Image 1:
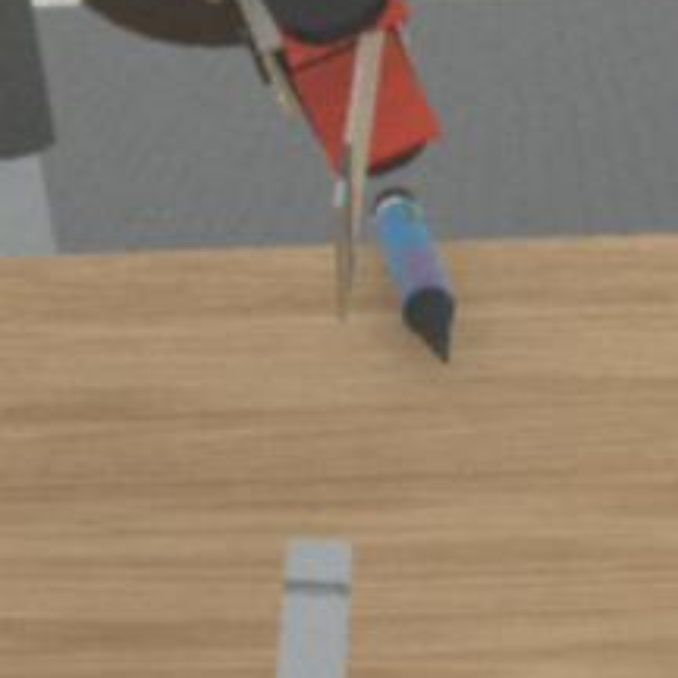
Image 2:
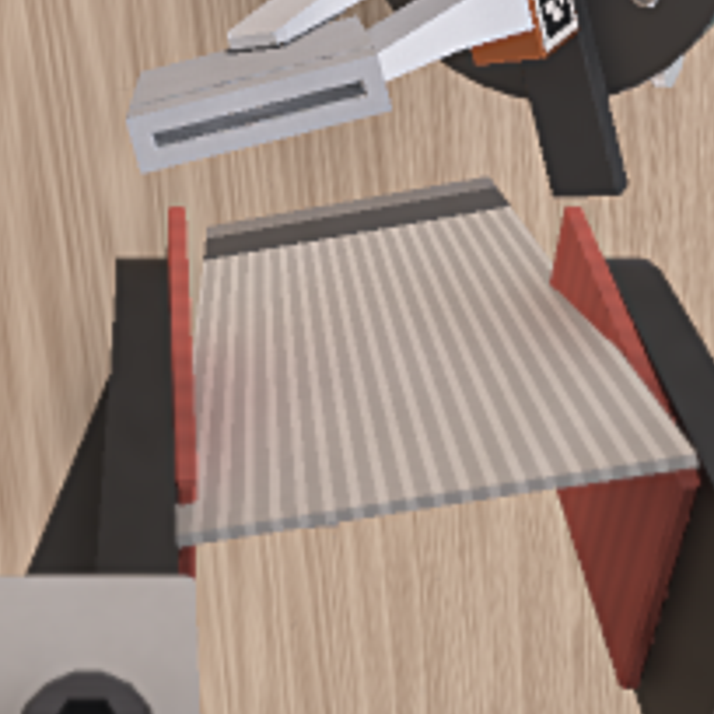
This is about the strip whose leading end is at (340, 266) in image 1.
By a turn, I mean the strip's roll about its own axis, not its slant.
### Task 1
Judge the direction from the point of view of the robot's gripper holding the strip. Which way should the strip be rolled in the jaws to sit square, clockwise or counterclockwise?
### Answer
clockwise
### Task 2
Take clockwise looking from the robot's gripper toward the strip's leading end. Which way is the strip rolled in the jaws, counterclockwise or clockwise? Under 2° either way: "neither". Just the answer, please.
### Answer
counterclockwise
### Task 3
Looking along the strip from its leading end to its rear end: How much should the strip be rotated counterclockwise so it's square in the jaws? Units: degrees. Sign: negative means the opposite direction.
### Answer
11.6
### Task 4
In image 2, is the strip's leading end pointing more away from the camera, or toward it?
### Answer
away
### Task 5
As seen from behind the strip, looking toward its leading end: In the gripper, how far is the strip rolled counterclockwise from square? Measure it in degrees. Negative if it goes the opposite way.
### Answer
11.6
